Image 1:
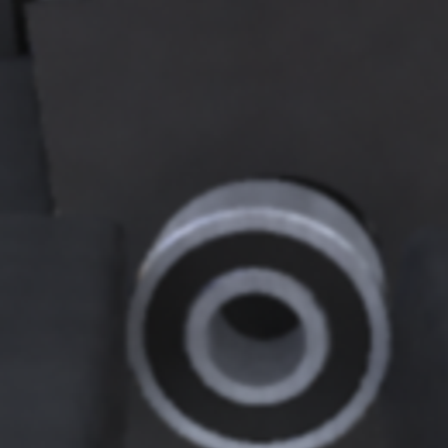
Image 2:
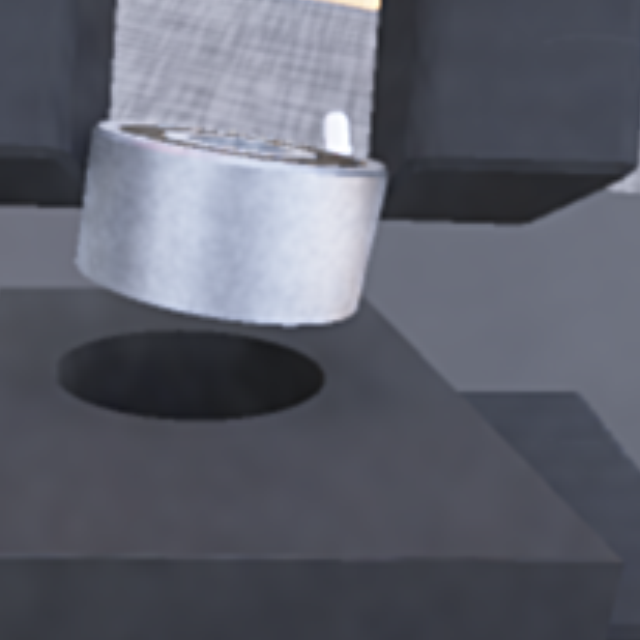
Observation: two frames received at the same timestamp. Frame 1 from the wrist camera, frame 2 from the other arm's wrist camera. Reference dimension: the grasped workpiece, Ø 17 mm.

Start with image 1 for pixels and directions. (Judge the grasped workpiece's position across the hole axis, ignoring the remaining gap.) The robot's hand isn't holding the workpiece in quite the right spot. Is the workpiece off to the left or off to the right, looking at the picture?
It's off to the left.

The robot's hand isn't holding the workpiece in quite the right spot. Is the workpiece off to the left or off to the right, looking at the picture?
It's off to the left.

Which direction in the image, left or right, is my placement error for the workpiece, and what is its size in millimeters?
Left, 1 mm

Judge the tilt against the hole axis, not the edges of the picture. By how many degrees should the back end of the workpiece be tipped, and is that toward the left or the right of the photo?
8°, toward the right.

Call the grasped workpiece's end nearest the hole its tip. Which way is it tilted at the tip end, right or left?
right

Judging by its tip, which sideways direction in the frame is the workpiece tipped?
Right

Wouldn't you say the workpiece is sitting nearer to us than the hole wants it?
Yes

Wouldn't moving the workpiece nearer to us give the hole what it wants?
No
